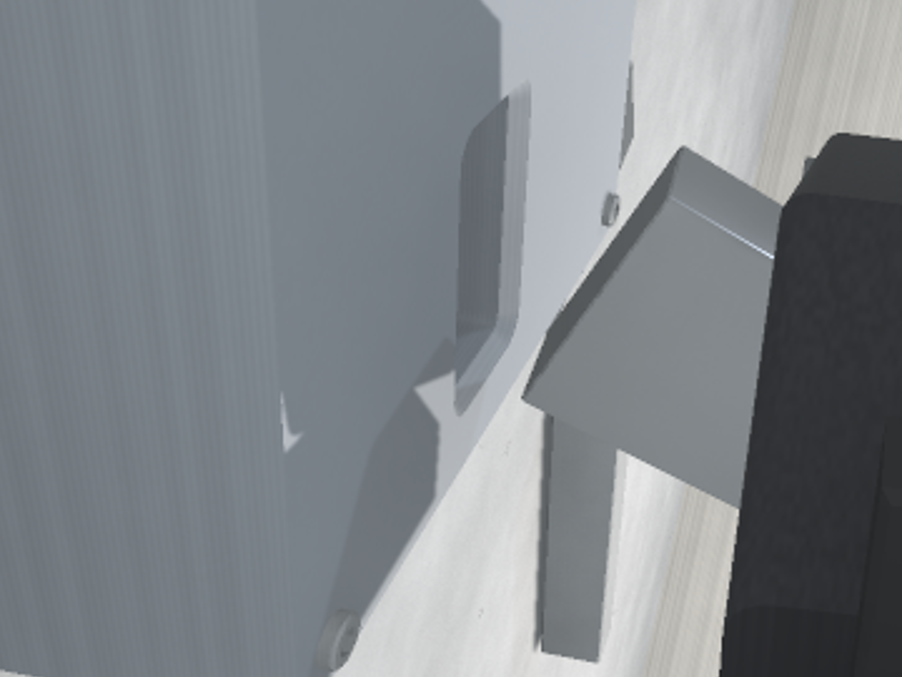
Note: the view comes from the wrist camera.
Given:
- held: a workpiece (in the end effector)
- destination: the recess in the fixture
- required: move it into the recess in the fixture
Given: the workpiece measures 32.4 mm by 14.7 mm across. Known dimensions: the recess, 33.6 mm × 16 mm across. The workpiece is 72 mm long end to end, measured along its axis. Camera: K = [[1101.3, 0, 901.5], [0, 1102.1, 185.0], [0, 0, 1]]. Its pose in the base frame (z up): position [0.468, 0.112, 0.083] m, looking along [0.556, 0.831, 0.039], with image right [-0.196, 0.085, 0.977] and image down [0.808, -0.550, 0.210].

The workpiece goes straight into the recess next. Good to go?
No. Tilt the workpiece's rear end 17° up in the image and 20° closer to the camera, pivoting on its tip. Turn it 3° counterclockwise, as seen from its rear end. Then push it straight in.
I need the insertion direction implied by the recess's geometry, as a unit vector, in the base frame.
[0.00, 0.00, -1.00]
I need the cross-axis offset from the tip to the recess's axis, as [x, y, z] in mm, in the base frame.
[0.1, 0.0, 0.0]
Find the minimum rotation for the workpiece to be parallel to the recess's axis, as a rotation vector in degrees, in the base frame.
[3, -26, 0]
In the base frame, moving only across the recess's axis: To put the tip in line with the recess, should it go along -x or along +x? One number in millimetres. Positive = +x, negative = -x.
0.1
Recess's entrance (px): [493, 249]
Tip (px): [601, 271]
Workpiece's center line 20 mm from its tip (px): [746, 351]
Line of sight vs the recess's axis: 73°
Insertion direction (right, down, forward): [-0.98, -0.21, -0.04]
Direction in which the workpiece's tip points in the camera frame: [-0.80, -0.51, -0.31]
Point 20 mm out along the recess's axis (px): [664, 284]
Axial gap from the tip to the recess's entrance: 12.6 mm
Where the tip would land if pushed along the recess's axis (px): [493, 248]
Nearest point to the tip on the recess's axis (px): [601, 271]
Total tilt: 26°
